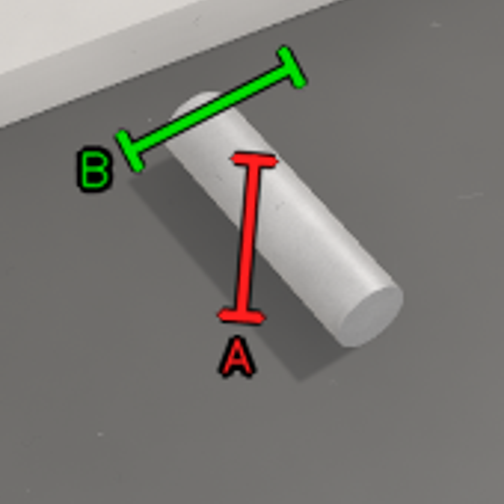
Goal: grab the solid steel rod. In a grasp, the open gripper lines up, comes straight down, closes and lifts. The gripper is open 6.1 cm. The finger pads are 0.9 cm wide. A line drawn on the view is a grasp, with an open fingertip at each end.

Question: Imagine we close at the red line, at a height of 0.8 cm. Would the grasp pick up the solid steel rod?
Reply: No.
